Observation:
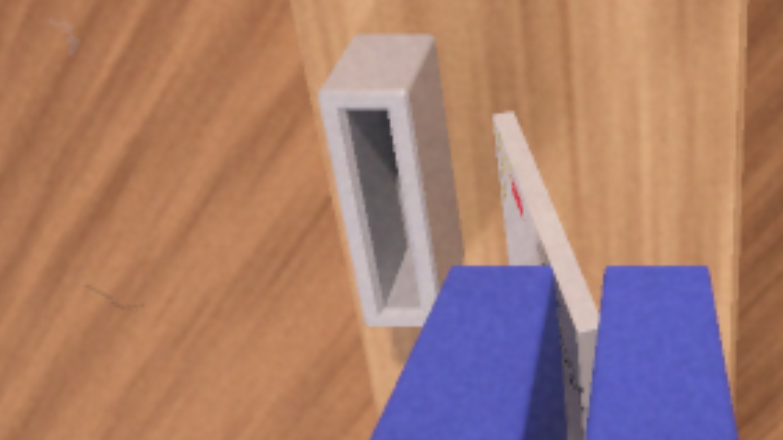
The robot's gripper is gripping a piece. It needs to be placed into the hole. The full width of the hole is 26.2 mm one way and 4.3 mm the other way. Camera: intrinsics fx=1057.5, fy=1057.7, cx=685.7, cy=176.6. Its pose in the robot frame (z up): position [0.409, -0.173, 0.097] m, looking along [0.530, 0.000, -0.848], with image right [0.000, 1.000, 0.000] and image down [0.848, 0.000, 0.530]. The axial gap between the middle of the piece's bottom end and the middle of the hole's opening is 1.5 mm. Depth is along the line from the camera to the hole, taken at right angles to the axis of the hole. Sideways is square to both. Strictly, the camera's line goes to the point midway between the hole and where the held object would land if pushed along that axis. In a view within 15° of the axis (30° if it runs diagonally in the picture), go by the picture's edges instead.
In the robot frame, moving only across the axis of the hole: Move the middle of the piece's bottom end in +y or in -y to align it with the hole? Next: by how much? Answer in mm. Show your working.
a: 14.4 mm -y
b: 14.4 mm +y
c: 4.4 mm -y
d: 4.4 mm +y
Move right ≈ -12.4 mm, along [0.37, 0.93, 0.00]
Move away from the camera ≈ 7.8 mm, along [0.93, -0.37, 0.00]
y: -12.4 × 0.93 + 7.8 × -0.37 = -14.4 mm
=> a
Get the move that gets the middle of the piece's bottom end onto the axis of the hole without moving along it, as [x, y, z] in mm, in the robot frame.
[2.6, -14.4, 0.0]
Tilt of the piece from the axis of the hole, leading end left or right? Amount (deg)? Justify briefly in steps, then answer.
Leading end at [512, 206]
20 mm back along its center line: [559, 333]
If it were straight, that would be at [481, 328]
The difference has a component of 76.4 px right
At about 10.93 px/mm, that's 76.4 / 10.93 = 7.0 mm
Its back end leans asin(7.0 / 20) = 20° that way, so its leading end points left
=> left, 20 degrees
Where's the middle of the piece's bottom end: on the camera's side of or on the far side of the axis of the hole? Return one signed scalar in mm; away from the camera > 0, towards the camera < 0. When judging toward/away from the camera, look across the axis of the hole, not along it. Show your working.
Leading end at [512, 206], hole at [384, 218]
Gap along the axis ≈ 1.5 mm
Pushed straight in, it lands at [514, 198]
Its miss has a component of 58.8 px towards the camera
Scale that way ≈ 7.52 px/mm
Offset = 58.8 / 7.52 = 7.8 mm
=> -7.8
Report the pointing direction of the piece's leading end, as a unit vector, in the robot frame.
[-0.09, -0.34, -0.94]
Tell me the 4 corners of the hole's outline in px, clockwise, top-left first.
[344, 113], [386, 113], [420, 312], [383, 312]
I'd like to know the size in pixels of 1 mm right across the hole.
9.5
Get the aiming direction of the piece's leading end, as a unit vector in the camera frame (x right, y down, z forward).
[-0.34, -0.57, 0.75]
